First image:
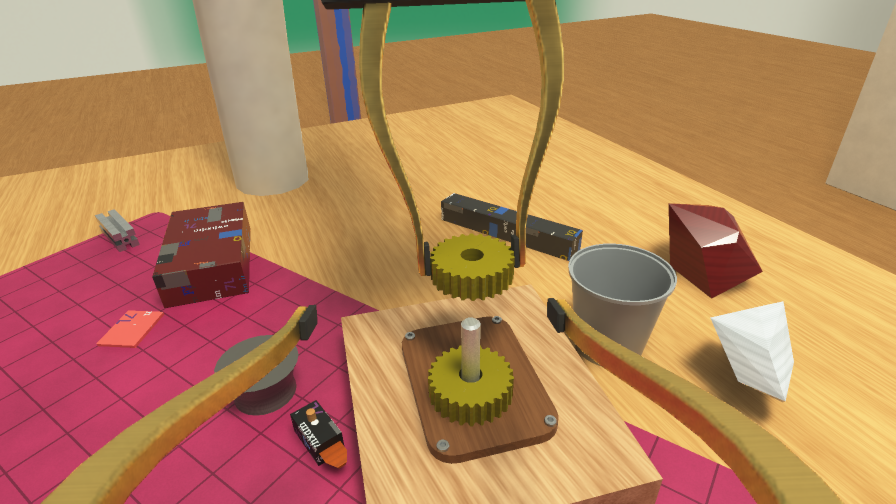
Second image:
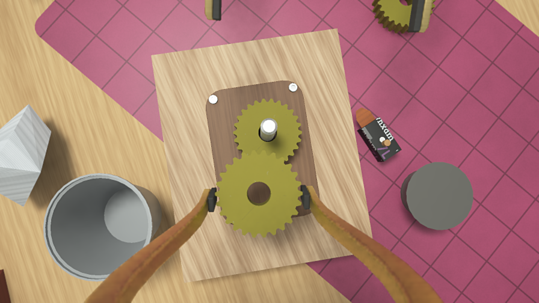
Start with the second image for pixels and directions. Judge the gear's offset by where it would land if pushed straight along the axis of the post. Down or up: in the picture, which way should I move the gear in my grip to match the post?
up
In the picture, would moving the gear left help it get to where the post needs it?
No
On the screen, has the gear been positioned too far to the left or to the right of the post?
It has been positioned too far to the left.
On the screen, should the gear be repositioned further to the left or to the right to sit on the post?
It should be repositioned further to the right.
